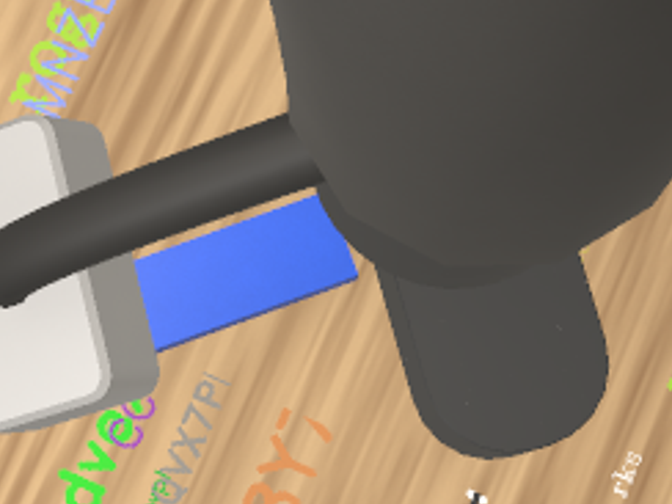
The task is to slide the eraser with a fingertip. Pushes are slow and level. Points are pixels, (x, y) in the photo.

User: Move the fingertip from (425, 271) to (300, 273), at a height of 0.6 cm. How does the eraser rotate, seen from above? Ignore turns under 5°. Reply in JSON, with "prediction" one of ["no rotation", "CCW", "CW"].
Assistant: {"prediction": "no rotation"}
